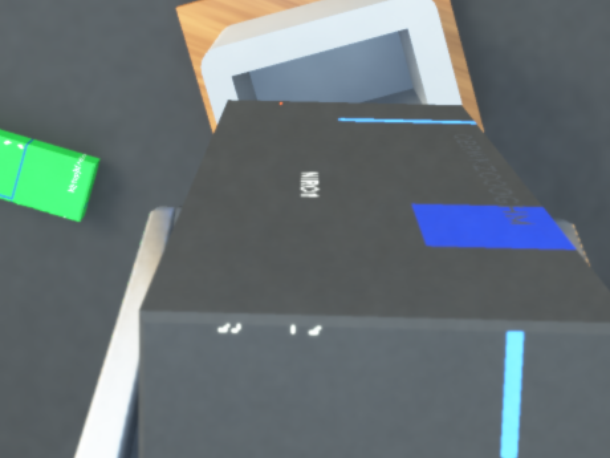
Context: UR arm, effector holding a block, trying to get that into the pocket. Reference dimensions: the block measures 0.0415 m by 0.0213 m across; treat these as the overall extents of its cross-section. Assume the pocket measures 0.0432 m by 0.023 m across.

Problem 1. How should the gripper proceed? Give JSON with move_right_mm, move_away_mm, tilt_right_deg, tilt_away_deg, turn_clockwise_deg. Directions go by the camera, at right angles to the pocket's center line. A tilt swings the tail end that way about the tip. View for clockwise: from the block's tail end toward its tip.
{"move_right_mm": -0.5, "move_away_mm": -0.3, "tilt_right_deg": 0, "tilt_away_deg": 0, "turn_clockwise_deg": -17}
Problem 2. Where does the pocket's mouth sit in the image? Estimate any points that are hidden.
[332, 98]
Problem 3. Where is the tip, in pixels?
[342, 159]
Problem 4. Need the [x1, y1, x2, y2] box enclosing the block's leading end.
[230, 102, 457, 216]
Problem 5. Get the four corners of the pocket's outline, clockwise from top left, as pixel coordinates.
[231, 76], [407, 28], [432, 120], [257, 167]
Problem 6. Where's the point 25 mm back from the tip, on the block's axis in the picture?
[351, 223]
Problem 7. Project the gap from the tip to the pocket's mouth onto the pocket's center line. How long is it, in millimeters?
39.3 mm
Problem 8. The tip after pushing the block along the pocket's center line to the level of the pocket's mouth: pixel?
[334, 99]
